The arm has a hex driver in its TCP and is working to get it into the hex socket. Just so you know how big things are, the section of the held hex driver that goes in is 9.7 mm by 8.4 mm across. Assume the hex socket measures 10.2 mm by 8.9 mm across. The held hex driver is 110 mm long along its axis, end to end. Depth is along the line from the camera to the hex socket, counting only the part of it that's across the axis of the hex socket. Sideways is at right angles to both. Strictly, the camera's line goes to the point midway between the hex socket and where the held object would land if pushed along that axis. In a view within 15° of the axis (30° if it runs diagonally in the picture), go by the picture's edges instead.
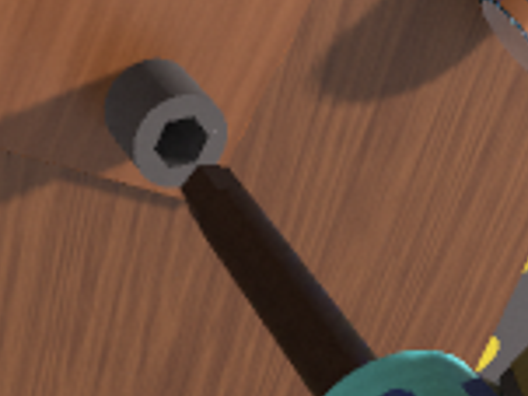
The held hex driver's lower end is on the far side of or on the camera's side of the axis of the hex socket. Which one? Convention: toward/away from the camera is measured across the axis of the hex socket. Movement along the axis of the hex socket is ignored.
Camera's side

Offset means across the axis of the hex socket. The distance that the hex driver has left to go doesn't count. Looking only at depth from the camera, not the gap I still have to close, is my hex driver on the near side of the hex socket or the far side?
It's on the near side.

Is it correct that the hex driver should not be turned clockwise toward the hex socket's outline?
Yes

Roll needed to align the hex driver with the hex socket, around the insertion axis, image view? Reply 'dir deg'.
ccw 15

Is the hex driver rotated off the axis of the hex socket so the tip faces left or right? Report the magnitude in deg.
Right, 2°

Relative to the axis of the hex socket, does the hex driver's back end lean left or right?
Left

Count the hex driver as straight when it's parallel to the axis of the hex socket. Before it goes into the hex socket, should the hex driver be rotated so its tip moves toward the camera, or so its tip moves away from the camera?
It should be rotated so its tip moves toward the camera.

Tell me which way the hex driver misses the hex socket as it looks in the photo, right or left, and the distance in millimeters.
Left, 1.5 millimeters

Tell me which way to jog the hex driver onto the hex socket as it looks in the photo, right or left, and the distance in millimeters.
Right, 1.5 millimeters
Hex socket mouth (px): (181, 142)
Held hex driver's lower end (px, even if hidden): (207, 188)
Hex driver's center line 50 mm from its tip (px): (329, 355)
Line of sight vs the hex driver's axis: 32°
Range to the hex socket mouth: 20.8 cm
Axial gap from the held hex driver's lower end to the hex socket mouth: 16.5 mm
